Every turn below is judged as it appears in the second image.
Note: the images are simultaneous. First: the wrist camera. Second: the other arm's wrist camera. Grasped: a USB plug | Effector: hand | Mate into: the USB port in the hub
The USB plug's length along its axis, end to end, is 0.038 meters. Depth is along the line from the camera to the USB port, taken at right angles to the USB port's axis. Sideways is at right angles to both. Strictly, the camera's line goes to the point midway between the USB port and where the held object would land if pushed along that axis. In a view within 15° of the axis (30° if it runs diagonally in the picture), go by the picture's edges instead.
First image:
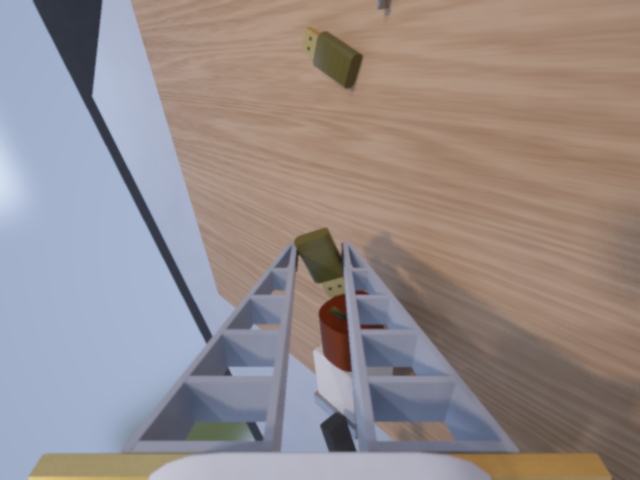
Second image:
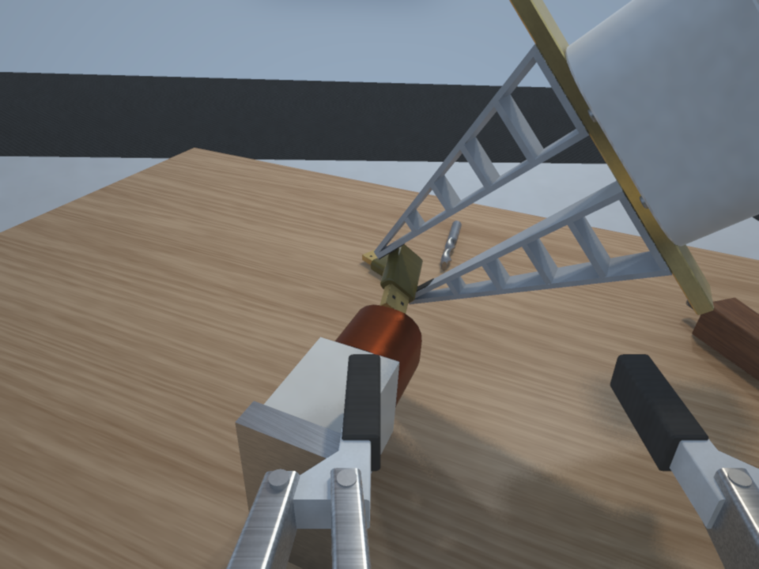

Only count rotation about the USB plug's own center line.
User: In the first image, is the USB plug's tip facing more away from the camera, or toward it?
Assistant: away
